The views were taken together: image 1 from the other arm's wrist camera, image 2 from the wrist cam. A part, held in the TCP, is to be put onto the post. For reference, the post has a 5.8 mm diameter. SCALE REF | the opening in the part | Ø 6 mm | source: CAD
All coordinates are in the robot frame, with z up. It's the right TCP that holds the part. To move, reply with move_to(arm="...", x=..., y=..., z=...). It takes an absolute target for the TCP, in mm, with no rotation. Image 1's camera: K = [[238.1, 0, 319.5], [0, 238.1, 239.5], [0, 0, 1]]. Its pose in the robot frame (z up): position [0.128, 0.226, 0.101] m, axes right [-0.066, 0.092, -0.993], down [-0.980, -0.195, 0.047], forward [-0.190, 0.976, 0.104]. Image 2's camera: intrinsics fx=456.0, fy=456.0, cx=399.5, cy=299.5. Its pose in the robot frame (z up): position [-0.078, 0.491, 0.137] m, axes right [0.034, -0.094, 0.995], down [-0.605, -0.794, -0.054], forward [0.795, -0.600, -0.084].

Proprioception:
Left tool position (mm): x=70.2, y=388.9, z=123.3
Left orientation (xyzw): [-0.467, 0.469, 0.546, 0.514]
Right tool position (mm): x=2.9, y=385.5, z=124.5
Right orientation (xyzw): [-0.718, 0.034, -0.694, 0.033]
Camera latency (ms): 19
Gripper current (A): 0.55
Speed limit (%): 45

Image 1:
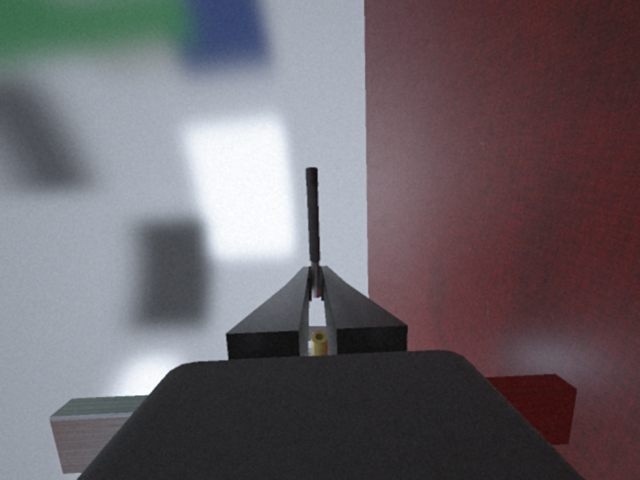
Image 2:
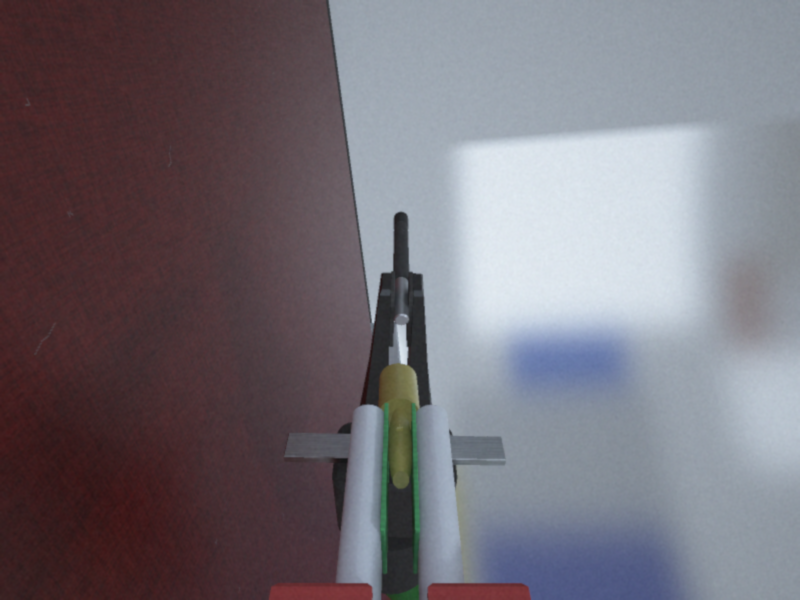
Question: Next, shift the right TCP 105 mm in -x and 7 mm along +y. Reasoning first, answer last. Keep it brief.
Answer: Now at x=2.9, y=385.5, z=124.5
Move by x=-105.0, y=7.0, z=0.0
x: 2.9 - 105.0 = -102.1
y: 385.5 + 7.0 = 392.5
z: 124.5 + 0.0 = 124.5
=> move_to(arm="right", x=-102.1, y=392.5, z=124.5)
